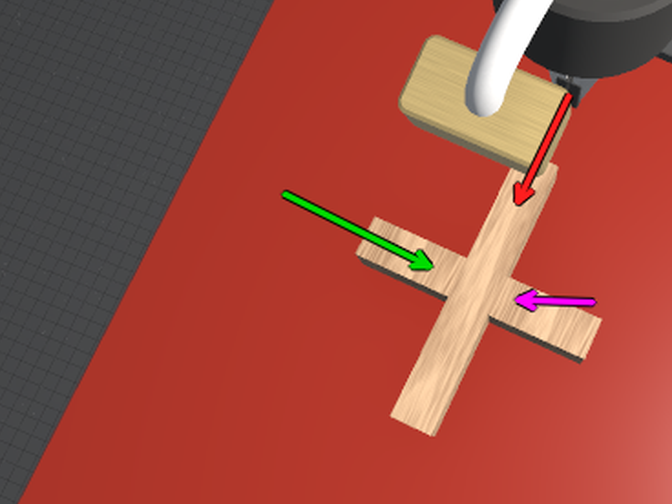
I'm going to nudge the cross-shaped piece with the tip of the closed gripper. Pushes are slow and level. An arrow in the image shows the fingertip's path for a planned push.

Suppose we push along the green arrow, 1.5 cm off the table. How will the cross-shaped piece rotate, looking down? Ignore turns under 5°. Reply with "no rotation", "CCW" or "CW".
no rotation
